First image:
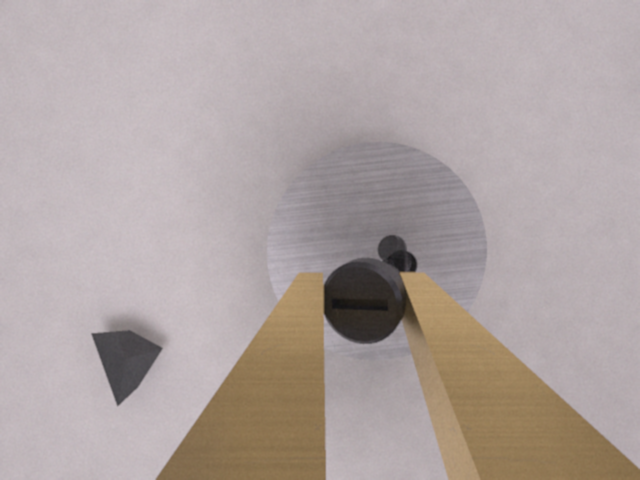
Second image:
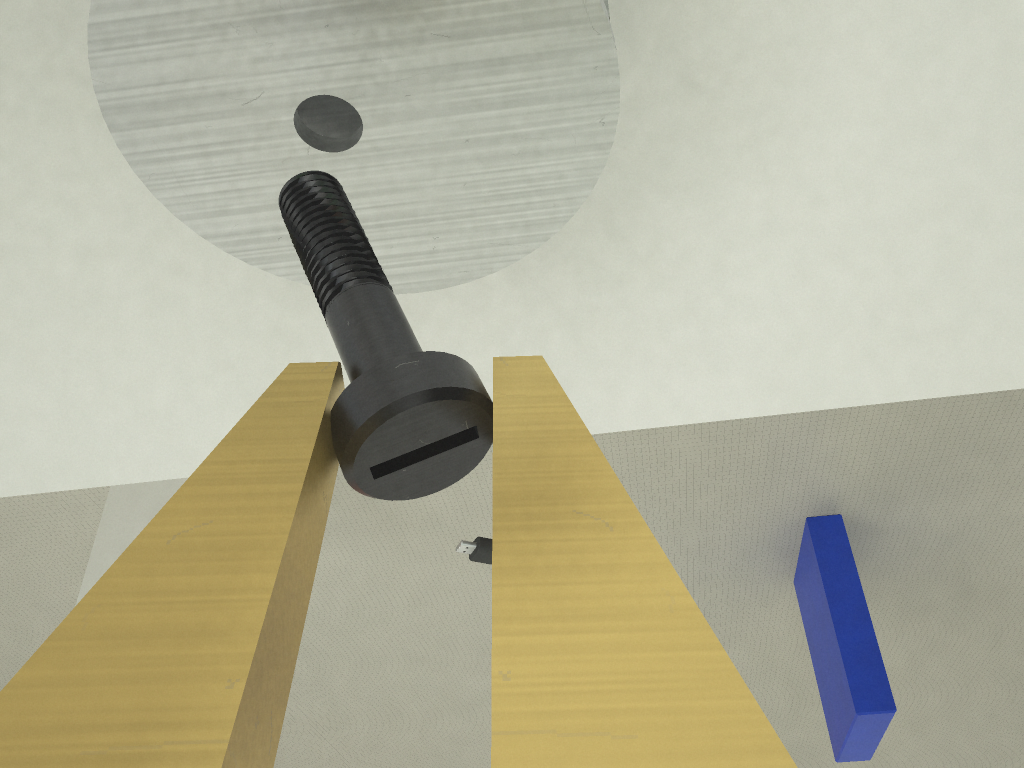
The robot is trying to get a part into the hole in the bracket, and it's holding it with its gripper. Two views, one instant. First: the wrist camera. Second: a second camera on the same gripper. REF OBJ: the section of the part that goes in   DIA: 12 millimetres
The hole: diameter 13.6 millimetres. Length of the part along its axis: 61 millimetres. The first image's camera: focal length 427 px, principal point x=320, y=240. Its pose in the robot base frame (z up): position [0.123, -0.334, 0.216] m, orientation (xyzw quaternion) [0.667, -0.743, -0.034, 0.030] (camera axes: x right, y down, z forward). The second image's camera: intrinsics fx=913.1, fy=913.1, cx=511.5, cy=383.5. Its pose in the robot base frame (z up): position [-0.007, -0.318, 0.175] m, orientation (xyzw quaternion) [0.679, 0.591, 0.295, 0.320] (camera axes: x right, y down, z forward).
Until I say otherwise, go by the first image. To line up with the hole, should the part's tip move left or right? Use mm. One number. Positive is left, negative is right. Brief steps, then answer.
Leading end at x=403, y=264, hole at x=392, y=249
Gap along the axis ≈ 25.6 mm
Pushed straight in, it lands at x=392, y=256
Its miss has a component of 0.2 px right
Scale that way ≈ 2.18 px/mm
Offset = 0.2 / 2.18 = 0.1 mm
Final answer: 0.1
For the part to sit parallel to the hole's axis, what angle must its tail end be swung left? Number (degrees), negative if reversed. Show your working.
Leading end at x=403, y=264
50 mm back along its center line: x=370, y=294
If it were straight, that would be at x=437, y=290
The difference has a component of 64.4 px left
At about 3.48 px/mm, that's 64.4 / 3.48 = 18.5 mm
Its tail end leans asin(18.5 / 50) = 22° that way, so its leading end points right
Final answer: -22
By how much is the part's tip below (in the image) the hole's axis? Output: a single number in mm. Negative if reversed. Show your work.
Leading end at x=403, y=264, hole at x=392, y=249
Gap along the axis ≈ 25.6 mm
Pushed straight in, it lands at x=392, y=256
Its miss has a component of 6.5 px down in the image
Scale that way ≈ 2.17 px/mm
Offset = 6.5 / 2.17 = 3.0 mm
Final answer: 3.0
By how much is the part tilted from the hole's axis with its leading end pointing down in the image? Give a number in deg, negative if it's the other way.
-2
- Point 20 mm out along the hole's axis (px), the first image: x=400, y=255
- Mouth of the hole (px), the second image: x=328, y=124
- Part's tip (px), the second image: x=310, y=197
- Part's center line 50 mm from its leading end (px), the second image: x=399, y=393
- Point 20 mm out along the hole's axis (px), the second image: x=317, y=190
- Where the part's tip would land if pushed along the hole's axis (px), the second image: x=325, y=111
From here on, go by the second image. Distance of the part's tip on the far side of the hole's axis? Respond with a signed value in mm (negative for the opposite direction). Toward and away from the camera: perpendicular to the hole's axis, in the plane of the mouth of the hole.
-2.8
